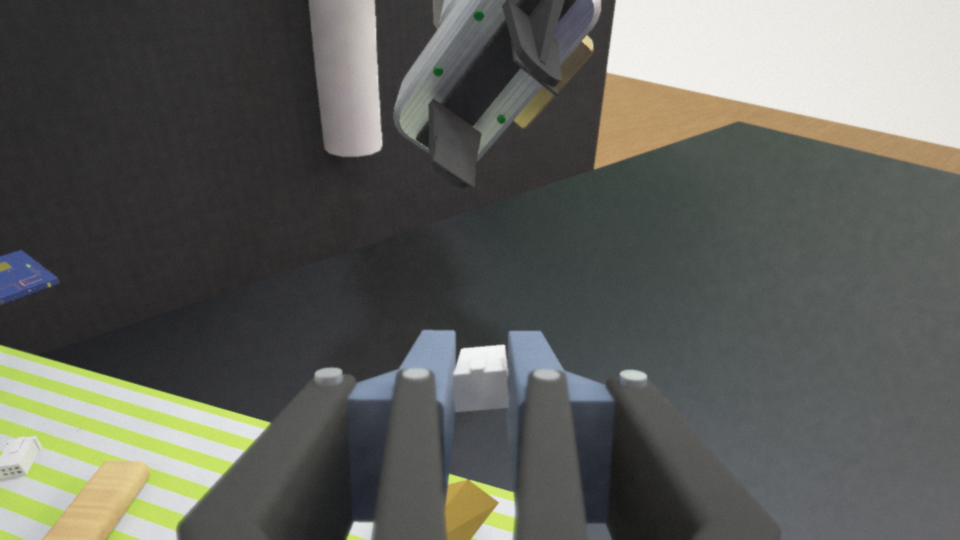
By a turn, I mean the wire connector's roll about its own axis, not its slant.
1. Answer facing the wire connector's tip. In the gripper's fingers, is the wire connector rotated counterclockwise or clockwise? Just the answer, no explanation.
Clockwise
